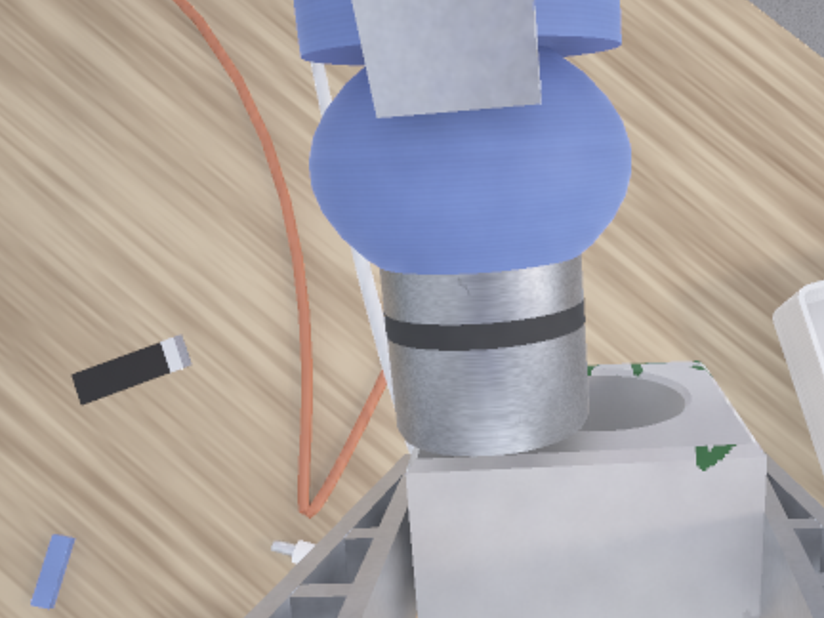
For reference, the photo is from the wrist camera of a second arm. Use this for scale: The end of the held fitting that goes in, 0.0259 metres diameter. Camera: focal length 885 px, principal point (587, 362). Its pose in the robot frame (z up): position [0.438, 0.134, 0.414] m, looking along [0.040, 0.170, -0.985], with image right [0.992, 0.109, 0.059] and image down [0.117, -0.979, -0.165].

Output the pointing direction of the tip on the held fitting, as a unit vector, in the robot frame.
[0.17, -0.90, -0.41]
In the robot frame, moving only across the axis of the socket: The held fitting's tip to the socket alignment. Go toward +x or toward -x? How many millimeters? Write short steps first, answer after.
Move to the right ≈ 15.0 mm, along [0.99, 0.15, 0.02]
Move further from the camera ≈ 18.4 mm, along [-0.05, 0.44, -0.89]
x: 15.0 × 0.99 + 18.4 × -0.05 = 13.9 mm
=> +x, 13.9 mm
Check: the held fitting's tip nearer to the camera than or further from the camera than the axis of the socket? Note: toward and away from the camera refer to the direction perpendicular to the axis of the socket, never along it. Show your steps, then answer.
Tip at (494, 423), socket at (597, 396)
Gap along the axis ≈ 3.1 mm
Pushed straight in, it lands at (496, 444)
Its miss has a component of 44.3 px nearer to the camera
Scale that way ≈ 2.41 px/mm
Offset = 44.3 / 2.41 = 18.4 mm
=> Nearer
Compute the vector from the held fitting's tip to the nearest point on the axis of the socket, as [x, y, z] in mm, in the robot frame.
[14.0, 10.4, -16.1]
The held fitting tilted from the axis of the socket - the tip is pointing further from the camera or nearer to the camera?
Nearer
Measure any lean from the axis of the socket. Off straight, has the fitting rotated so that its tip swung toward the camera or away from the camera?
Toward the camera
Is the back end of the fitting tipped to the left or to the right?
left
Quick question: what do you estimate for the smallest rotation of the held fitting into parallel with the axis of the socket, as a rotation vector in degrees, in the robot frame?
[2, 1, -2]
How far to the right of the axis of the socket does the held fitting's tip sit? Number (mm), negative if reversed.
-15.0
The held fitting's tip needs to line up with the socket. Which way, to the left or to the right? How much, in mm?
Right, 15.0 mm
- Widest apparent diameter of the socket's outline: 176 px
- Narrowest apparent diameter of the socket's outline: 59 px
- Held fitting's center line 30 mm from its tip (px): (476, 199)
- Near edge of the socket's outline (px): (603, 428)
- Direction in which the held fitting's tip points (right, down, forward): [0.05, 0.96, 0.26]
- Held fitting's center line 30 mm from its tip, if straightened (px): (483, 200)
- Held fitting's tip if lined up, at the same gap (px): (596, 377)
